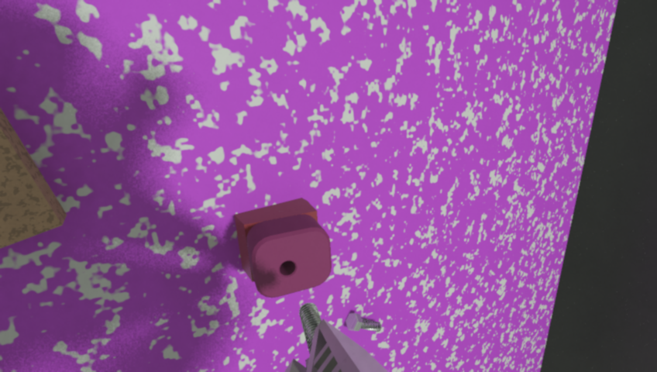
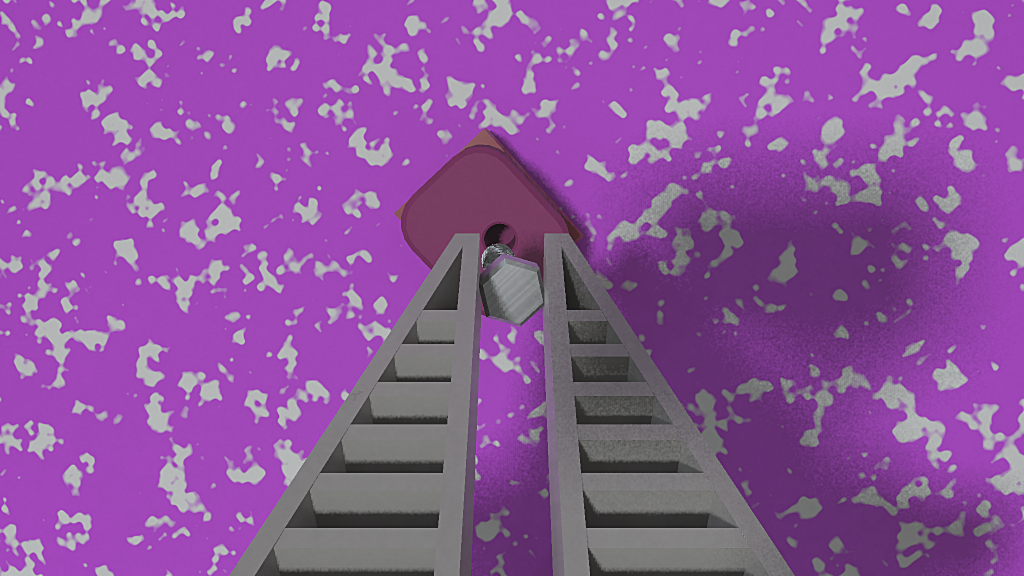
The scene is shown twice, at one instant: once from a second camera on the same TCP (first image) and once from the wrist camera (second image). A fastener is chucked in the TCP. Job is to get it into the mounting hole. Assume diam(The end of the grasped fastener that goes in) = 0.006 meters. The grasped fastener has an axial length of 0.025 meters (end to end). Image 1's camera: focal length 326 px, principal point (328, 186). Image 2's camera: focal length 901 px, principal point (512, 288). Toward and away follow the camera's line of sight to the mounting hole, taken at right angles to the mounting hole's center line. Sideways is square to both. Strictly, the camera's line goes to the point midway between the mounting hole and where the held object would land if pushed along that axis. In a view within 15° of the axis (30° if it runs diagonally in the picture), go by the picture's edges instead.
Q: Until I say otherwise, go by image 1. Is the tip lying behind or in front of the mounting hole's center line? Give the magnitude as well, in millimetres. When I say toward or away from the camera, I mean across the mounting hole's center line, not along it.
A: 0.0 mm
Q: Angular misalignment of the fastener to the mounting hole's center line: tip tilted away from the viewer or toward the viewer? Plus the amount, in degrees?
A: Toward, 0.6°
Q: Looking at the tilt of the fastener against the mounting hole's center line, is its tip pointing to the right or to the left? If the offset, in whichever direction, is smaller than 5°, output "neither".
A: Right
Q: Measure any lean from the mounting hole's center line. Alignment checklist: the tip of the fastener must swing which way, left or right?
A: left
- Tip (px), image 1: (307, 309)
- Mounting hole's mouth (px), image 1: (287, 268)
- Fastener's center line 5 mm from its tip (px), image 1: (311, 320)
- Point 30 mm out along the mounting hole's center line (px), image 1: (311, 317)
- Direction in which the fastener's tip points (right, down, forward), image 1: [-0.25, -0.32, 0.91]
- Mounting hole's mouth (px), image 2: (499, 239)
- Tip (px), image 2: (498, 259)
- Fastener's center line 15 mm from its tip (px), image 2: (506, 278)
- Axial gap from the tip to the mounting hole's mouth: 26.3 mm
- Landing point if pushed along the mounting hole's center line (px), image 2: (499, 239)
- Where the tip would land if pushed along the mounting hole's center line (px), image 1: (287, 268)
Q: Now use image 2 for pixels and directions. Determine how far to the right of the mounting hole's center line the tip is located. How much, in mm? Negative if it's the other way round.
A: 0.0
